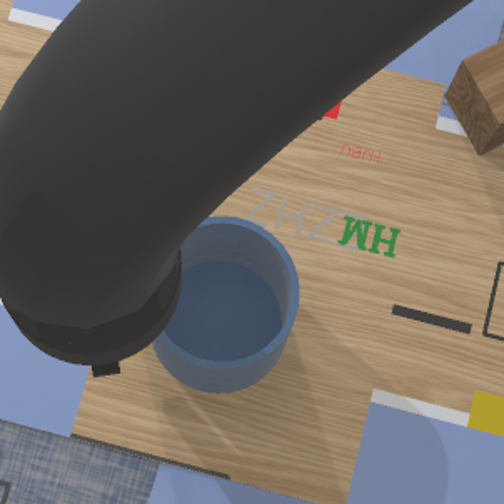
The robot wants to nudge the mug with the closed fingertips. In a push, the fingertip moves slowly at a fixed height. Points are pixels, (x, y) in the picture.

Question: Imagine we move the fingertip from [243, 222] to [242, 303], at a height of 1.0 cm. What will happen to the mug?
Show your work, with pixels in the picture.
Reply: In the picture, it goes mostly down.
The center of mass is at [210, 303]. Projected to the push's height, it's at [210, 313].
The push's line passes right of the center of mass.
Pushing down, right of the center of mass, turns it clockwise.
Answer: It slides, and turns clockwise by about 35° (seen from above).
